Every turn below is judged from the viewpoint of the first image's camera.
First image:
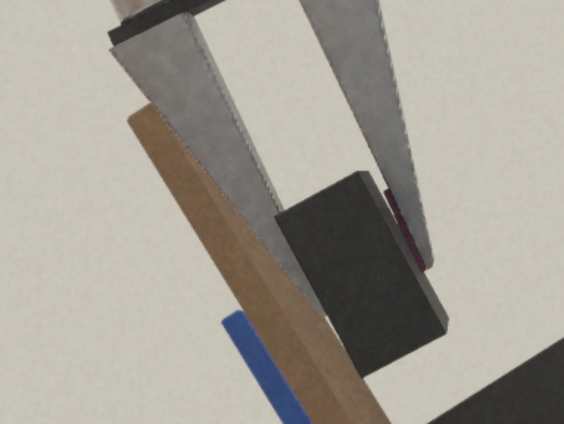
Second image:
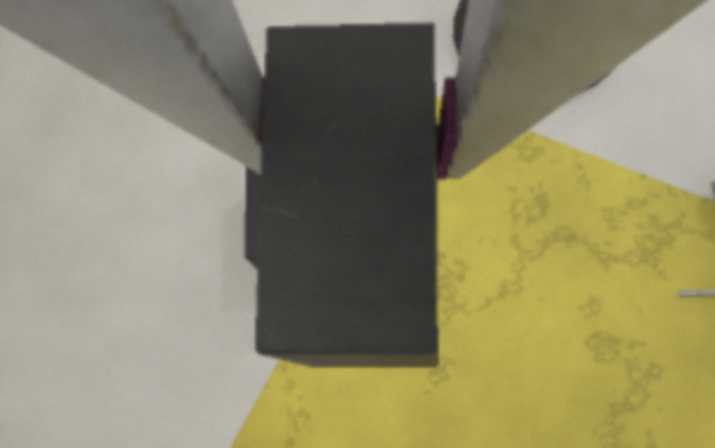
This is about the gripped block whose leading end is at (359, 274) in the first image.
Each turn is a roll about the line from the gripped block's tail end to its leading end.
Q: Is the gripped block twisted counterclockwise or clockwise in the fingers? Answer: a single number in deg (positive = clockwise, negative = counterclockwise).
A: -3
